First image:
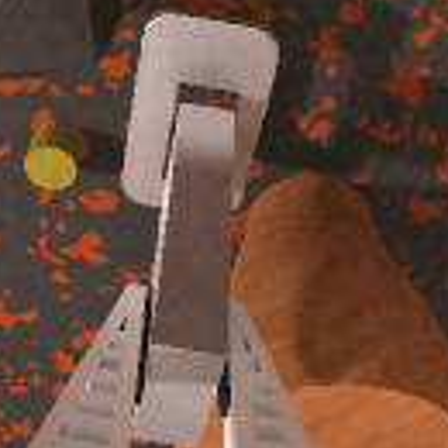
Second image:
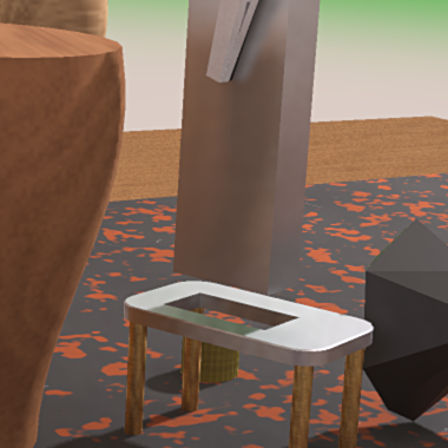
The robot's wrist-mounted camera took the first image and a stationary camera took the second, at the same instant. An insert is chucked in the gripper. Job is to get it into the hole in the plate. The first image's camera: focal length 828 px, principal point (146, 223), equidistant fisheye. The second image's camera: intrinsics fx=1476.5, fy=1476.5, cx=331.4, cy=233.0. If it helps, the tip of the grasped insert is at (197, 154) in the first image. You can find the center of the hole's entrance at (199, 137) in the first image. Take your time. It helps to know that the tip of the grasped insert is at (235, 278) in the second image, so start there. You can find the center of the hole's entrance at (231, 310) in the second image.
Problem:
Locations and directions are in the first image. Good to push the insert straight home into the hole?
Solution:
Yes. It's lined up and straight, so slide it straight in.

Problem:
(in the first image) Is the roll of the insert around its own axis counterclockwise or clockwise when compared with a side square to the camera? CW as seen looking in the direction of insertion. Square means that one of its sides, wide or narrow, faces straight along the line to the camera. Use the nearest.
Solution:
Clockwise
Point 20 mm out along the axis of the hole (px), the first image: (195, 179)
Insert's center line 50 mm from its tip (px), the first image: (187, 278)
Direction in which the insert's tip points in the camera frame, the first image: [0.10, -0.64, 0.76]
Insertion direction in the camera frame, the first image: [0.10, -0.64, 0.76]
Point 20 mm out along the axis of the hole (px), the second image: (235, 239)
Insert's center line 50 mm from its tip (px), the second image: (247, 96)
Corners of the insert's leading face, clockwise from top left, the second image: (172, 272), (204, 263), (297, 285), (267, 295)
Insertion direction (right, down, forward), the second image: [-0.08, 0.97, 0.22]
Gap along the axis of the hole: 9.2 mm
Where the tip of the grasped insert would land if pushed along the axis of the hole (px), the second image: (232, 311)
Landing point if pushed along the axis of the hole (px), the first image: (199, 135)

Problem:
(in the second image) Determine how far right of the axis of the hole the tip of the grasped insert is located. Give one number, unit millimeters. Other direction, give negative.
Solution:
0.5
